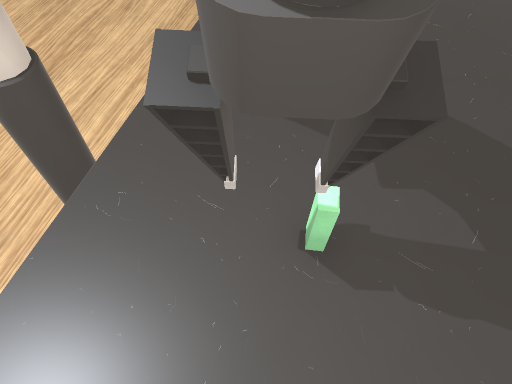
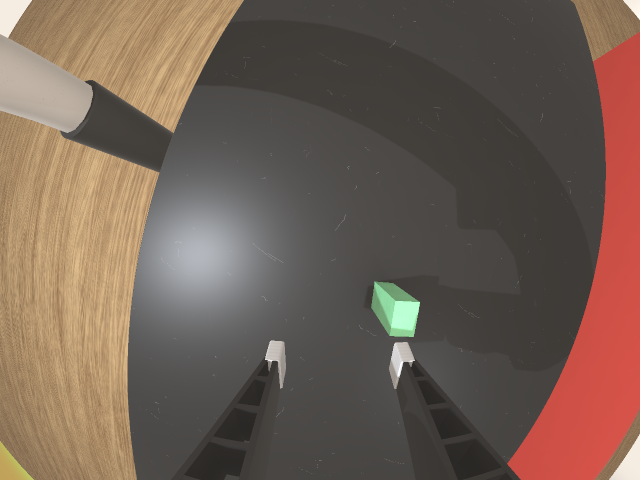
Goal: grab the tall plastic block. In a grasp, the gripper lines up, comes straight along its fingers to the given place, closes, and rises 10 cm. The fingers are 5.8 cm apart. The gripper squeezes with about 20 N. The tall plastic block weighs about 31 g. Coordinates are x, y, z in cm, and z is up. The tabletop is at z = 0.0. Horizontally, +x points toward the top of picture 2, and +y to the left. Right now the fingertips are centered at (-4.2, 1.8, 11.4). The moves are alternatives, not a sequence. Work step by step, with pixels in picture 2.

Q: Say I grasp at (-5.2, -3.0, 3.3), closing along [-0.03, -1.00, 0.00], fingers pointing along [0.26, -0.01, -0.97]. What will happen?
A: Open fingertips: (356, 324) and (421, 323)
Their height above the table: 3.3 cm
Way in: clear.
The fingers overlap it by 1.3 cm from their tips.
Width at the pads: 1.7 cm
Once gripped, the pads press on it head-on.
Weight: about 31 g
Center of mass: (391, 305)
The pads can hold that.
Answer: It's held firmly, and lifts cleanly.

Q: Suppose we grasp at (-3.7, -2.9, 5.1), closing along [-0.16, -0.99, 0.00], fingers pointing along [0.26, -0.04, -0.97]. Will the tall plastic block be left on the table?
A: Open fingertips: (358, 309) and (428, 317)
Their height above the table: 5.1 cm
Way in: clear.
The fingers overlap it by 2.7 cm from their tips.
Width at the pads: 1.8 cm
Once gripped, the pads press on it head-on.
Weight: about 31 g
Center of mass: (391, 305)
The pads can hold that.
Answer: No.
